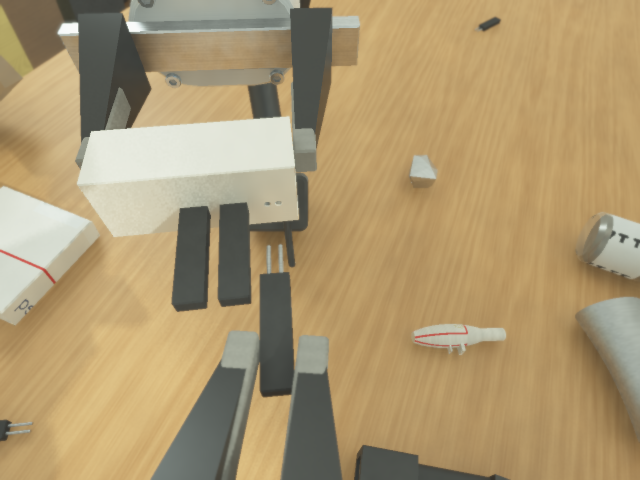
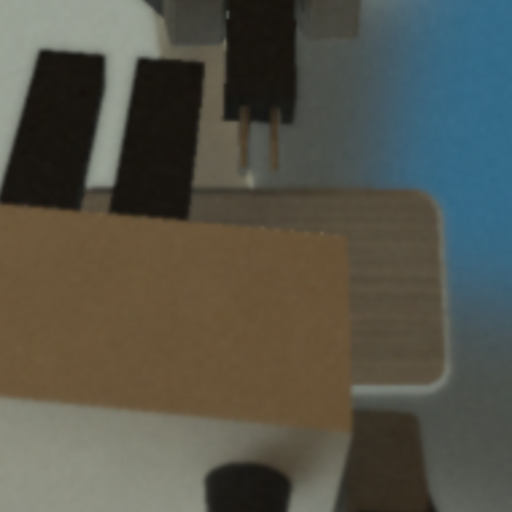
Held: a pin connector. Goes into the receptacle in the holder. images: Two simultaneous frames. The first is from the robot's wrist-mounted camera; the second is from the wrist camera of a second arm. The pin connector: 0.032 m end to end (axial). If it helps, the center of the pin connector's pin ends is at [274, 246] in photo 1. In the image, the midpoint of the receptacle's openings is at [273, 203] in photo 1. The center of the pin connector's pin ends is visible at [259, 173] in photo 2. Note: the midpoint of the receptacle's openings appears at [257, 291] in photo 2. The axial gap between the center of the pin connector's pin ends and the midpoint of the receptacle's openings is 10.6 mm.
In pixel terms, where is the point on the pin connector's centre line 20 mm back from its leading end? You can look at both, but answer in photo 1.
[276, 331]
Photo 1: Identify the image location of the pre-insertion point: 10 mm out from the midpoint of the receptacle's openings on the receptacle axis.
[275, 239]
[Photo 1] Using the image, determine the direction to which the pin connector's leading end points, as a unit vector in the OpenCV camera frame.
[-0.09, -0.81, 0.58]
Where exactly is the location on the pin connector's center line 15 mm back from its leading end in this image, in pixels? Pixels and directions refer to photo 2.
[260, 56]
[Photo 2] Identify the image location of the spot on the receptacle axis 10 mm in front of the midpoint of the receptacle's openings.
[262, 193]
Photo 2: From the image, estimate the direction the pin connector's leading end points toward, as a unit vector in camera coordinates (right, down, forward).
[-0.07, 0.67, -0.74]
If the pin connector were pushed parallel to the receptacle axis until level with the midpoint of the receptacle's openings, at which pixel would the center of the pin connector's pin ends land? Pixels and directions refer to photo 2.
[253, 275]
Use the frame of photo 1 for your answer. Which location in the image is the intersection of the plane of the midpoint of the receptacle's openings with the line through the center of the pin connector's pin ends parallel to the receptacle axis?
[272, 208]
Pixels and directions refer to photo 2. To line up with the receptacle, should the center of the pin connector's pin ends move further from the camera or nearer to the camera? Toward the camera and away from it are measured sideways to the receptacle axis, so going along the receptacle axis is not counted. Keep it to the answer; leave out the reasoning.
further
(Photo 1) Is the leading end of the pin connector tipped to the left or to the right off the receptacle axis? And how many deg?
2° right
